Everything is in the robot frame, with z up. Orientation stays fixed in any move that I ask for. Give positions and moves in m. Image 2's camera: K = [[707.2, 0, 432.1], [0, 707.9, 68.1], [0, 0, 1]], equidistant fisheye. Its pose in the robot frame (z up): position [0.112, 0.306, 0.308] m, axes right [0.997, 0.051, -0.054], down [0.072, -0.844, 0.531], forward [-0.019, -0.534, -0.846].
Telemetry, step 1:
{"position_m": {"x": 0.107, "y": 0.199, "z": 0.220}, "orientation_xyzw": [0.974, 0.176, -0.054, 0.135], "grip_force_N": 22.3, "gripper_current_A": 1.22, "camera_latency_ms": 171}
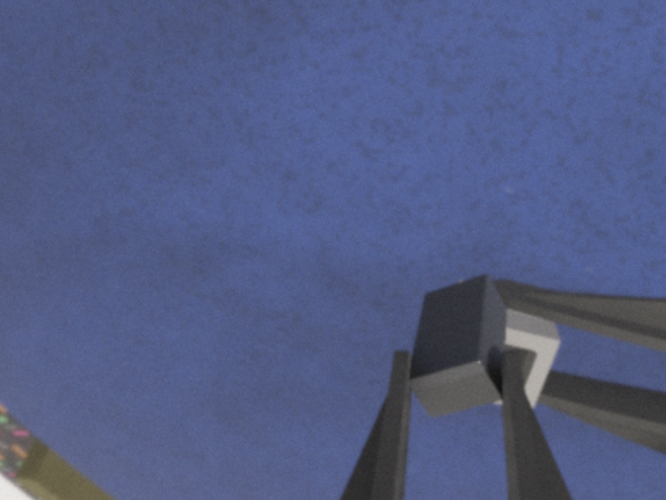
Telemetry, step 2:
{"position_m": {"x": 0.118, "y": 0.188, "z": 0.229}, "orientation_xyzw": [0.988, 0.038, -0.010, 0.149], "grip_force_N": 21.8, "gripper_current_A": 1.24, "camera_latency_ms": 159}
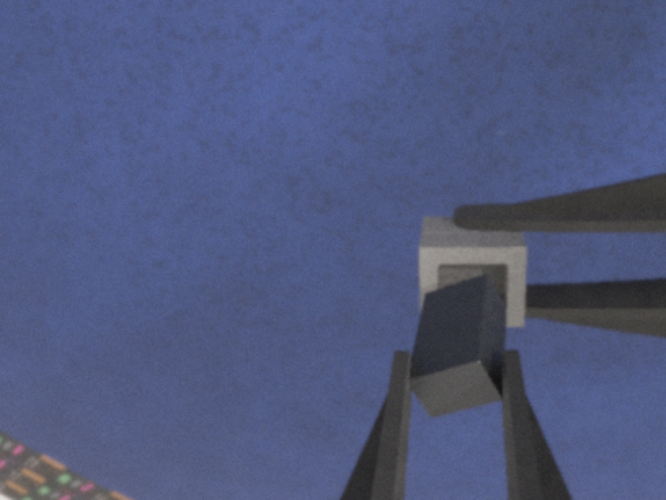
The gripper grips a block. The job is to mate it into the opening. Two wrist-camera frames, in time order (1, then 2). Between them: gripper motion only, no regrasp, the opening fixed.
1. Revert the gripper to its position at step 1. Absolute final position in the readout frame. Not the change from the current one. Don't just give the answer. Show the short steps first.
Now at {"x": 0.118, "y": 0.188, "z": 0.229}
Move by {"x": -0.011, "y": 0.011, "z": -0.009}
x: 0.118 - 0.011 = 0.107
y: 0.188 + 0.011 = 0.199
z: 0.229 - 0.009 = 0.220
=> {"x": 0.107, "y": 0.199, "z": 0.220}
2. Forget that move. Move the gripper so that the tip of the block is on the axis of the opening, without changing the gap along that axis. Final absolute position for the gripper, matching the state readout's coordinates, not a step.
{"x": 0.120, "y": 0.187, "z": 0.230}
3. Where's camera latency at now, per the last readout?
159 ms
